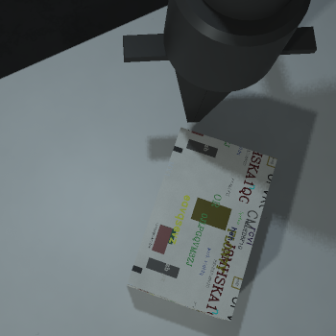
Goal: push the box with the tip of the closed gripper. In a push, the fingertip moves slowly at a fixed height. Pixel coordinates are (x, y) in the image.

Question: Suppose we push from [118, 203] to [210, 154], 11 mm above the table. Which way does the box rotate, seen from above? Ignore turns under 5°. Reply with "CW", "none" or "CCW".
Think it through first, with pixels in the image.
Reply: In the image, it goes mostly right.
The center of mass is at [198, 225]. Projected to the push's height, it's at [195, 228].
The push's line passes above the center of mass.
Pushing right, above the center of mass, turns it clockwise.
Answer: CW
